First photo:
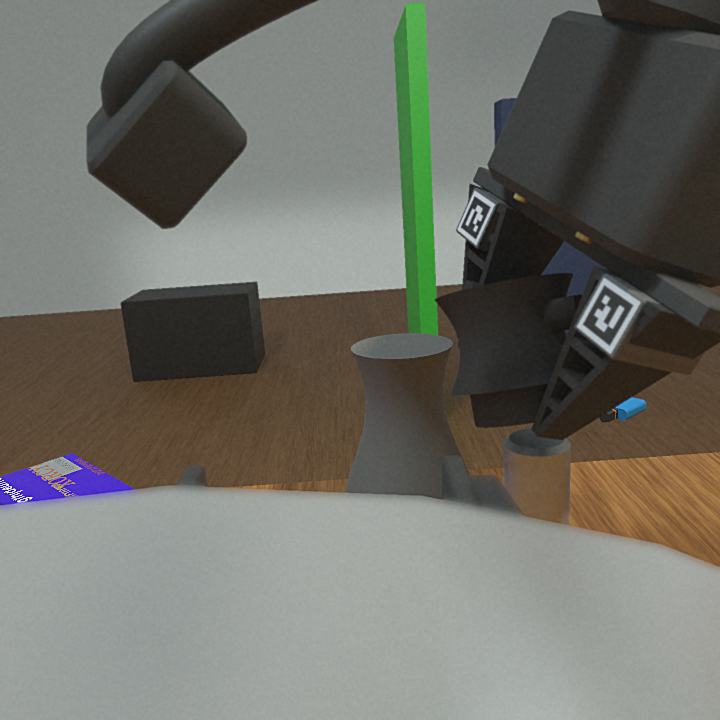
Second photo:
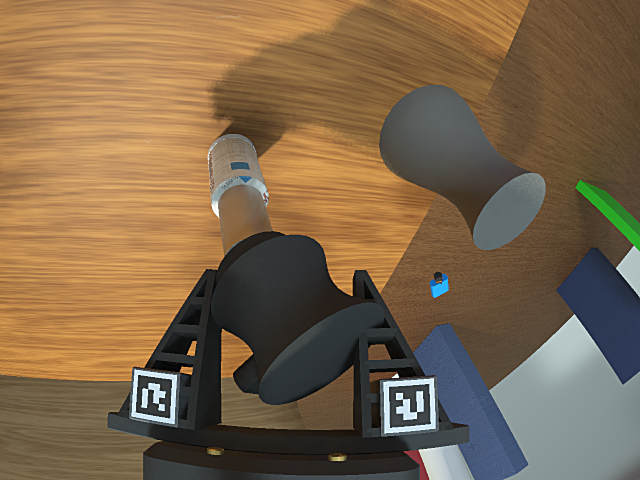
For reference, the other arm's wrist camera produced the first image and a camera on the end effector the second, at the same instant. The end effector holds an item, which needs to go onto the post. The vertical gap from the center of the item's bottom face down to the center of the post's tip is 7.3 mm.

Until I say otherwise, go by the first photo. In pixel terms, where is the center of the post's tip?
[536, 437]

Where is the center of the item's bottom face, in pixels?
[525, 418]

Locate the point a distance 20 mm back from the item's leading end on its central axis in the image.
[514, 359]

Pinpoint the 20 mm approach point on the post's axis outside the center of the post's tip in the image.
[536, 381]

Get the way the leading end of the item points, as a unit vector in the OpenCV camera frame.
[0.17, 0.99, -0.02]

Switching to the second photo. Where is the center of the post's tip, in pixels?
[253, 261]

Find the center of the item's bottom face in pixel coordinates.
[256, 268]

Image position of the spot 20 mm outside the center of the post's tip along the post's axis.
[262, 301]

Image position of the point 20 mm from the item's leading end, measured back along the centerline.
[284, 305]

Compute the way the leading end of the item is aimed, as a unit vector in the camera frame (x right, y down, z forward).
[-0.57, -0.57, 0.59]

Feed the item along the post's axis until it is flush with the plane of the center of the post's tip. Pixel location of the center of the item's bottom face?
[253, 254]

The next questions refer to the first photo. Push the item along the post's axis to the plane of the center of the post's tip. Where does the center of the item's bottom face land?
[525, 439]

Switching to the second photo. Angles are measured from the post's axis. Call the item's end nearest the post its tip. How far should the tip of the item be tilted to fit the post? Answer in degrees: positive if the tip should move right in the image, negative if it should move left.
+17°

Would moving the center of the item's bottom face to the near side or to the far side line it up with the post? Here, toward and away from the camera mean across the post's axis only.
far side

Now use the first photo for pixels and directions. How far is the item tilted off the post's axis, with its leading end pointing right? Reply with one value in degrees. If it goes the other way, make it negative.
9

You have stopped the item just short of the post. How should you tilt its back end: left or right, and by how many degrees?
Right, 9°
